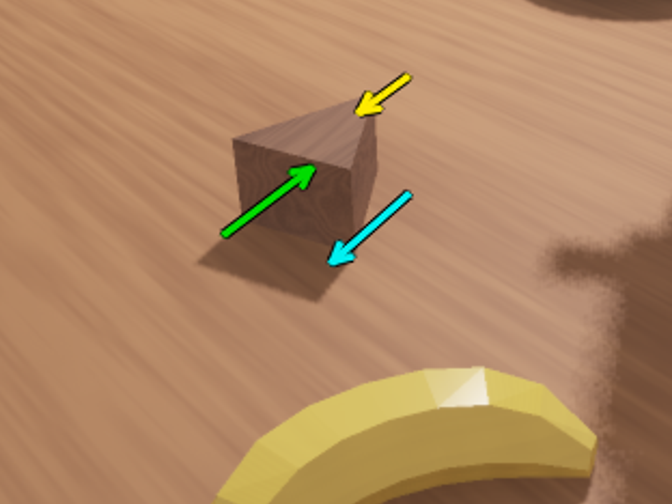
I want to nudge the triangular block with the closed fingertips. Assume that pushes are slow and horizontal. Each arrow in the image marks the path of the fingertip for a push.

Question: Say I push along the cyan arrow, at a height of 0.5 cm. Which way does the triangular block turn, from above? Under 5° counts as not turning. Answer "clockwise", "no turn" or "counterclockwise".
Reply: clockwise
